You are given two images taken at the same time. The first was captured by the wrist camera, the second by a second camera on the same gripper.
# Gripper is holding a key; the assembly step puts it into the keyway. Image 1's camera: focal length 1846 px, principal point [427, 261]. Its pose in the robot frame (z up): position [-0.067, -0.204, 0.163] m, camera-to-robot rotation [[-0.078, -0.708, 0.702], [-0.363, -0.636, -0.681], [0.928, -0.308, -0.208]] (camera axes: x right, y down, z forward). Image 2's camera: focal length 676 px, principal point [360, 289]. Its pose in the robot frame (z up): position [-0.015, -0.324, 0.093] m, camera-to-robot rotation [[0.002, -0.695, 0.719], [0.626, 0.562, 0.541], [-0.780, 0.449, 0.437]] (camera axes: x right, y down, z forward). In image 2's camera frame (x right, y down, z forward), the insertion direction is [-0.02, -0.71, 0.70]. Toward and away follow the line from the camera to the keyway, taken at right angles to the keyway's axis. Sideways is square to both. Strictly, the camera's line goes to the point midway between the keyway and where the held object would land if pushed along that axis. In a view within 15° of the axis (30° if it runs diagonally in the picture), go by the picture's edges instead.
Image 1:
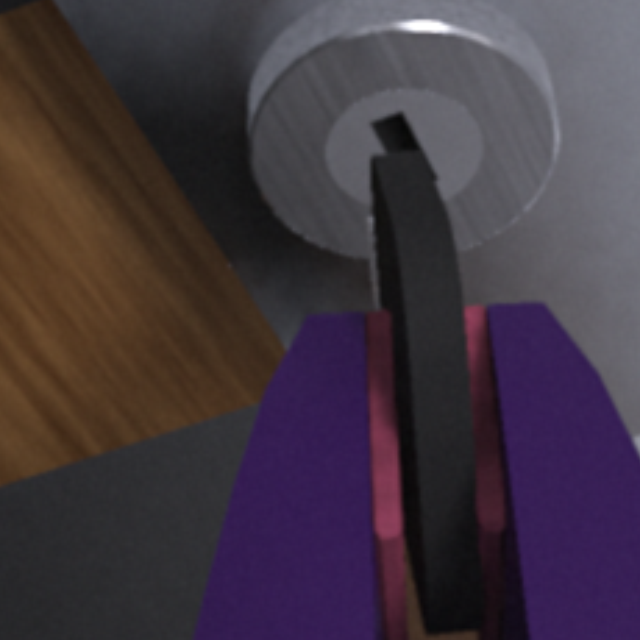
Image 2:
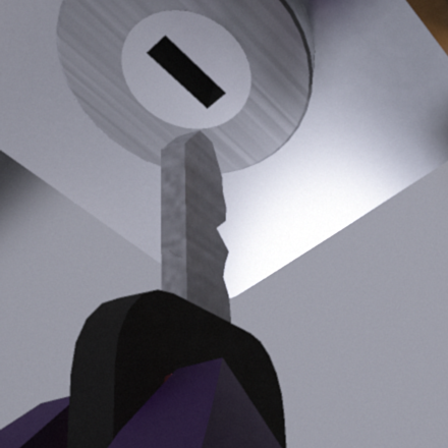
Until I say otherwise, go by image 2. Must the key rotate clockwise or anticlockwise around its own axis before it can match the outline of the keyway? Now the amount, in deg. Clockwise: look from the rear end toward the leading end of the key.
20° anticlockwise

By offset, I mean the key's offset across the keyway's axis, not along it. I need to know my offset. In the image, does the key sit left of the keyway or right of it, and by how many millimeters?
Right of it, 2.7 mm

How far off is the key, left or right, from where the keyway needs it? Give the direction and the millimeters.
2.7 mm right

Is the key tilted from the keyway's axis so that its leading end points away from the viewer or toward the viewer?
Toward

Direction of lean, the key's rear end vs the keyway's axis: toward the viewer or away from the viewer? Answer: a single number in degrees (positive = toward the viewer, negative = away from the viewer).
-21

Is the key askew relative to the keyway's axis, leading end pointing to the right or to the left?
Left

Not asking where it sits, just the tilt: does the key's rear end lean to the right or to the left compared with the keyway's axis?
Right

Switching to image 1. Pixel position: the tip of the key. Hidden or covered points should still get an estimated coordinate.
[382, 240]

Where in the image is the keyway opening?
[404, 151]

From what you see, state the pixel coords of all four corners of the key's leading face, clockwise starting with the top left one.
[366, 228], [396, 225], [398, 252], [369, 255]

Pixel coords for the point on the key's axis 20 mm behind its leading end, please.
[405, 321]

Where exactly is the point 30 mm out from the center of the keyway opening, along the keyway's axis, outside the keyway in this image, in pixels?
[427, 402]

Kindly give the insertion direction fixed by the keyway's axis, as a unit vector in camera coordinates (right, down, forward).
[-0.07, -0.69, 0.72]

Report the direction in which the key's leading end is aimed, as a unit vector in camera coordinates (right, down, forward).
[-0.11, -0.31, 0.95]

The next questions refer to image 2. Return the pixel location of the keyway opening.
[187, 73]

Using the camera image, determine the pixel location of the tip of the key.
[195, 139]

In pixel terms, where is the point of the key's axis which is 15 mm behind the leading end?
[198, 283]

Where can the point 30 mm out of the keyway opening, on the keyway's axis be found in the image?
[125, 257]

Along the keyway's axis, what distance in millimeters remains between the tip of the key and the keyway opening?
12.7 mm

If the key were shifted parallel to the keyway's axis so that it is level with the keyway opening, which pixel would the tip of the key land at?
[213, 75]

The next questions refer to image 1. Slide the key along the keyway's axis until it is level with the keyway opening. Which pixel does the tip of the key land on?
[375, 142]
